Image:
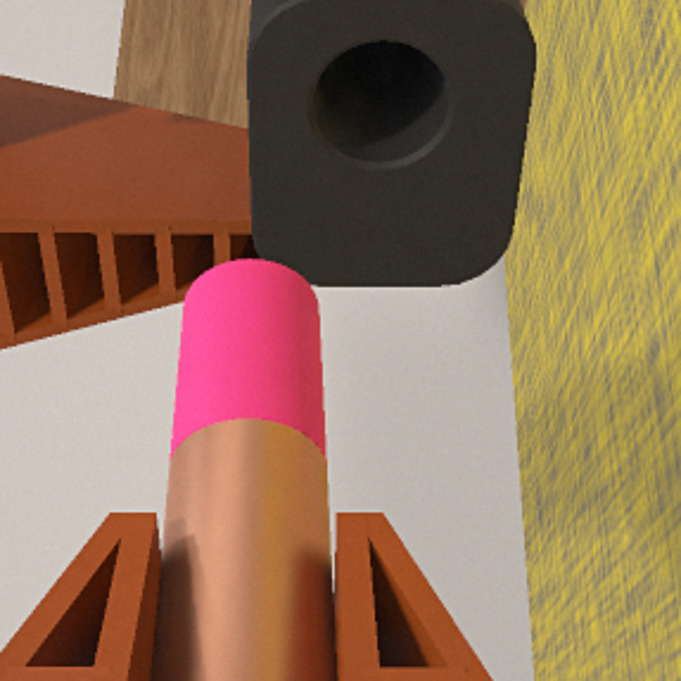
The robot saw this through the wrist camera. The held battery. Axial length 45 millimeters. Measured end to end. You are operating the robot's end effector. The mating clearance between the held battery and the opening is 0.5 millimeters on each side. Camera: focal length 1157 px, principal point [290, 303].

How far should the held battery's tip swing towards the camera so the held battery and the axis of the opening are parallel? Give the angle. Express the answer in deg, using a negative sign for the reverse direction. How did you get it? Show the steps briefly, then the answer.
If it were straight, the held battery would be seen about 39° from end-on
It's seen about 41° from end-on
Its tail end leans 41 - 39 = 2° farther from the camera, so its tip points closer to the camera
=> -2
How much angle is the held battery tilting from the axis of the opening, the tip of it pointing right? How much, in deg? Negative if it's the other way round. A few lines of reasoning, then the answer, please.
Tip at [251, 309]
30 mm back along its center line: [244, 649]
If it were straight, that would be at [235, 637]
The difference has a component of 8.3 px right
At about 17.47 px/mm, that's 8.3 / 17.47 = 0.5 mm
Its tail end leans asin(0.5 / 30) = 1° that way, so its tip points left
=> -1
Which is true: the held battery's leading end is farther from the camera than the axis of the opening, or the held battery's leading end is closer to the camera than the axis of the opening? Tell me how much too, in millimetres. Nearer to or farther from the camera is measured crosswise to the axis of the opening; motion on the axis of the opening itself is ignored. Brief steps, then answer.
Tip at [251, 309], opening at [381, 106]
Gap along the axis ≈ 16.8 mm
Pushed straight in, it lands at [257, 191]
Its miss has a component of 81.0 px farther from the camera
Scale that way ≈ 10.05 px/mm
Offset = 81.0 / 10.05 = 8.1 mm
=> Farther, 8.1 mm
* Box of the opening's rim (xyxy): [313, 44, 449, 164]
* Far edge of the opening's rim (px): [380, 165]
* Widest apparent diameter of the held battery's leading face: 130 px
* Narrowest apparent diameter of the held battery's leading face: 98 px
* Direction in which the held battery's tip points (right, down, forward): [-0.01, -0.65, 0.76]
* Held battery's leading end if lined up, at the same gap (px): [394, 218]
